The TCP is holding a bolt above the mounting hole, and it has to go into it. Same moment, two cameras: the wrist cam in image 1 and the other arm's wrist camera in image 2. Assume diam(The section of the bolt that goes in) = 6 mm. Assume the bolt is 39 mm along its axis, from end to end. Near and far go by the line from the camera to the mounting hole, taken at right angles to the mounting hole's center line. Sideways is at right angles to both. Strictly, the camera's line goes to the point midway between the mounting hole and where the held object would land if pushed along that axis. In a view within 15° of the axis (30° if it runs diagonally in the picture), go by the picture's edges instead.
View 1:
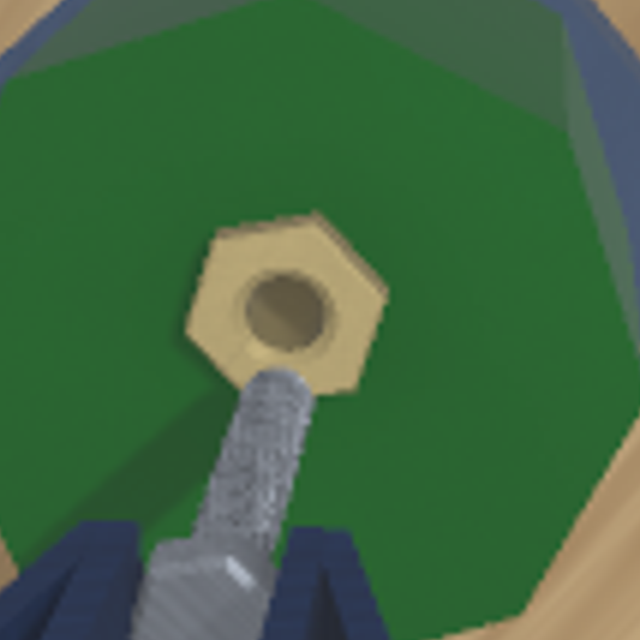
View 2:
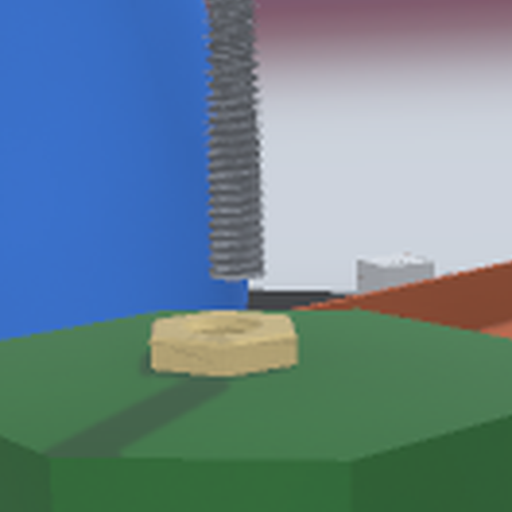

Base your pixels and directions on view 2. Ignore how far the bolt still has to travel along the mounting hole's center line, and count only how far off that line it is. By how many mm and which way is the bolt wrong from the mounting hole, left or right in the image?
1.7 mm right
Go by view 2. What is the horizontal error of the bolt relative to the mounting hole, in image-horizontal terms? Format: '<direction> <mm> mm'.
right 1.7 mm
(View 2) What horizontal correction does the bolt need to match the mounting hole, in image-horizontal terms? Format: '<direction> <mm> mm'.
left 1.7 mm
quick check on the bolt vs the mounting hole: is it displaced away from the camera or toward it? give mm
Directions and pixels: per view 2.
toward the camera, 4.5 mm
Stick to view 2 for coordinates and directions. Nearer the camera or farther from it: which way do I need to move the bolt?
Farther from it.
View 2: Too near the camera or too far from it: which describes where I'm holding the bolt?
Too near the camera.
